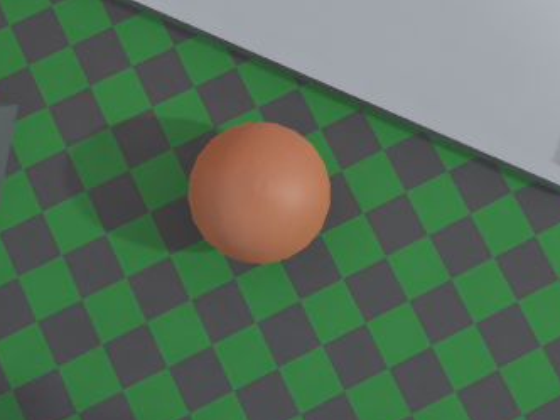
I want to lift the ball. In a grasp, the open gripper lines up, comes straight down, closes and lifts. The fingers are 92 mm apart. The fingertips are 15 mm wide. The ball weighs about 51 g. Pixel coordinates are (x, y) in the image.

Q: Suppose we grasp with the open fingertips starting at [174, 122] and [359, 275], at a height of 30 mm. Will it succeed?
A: Yes
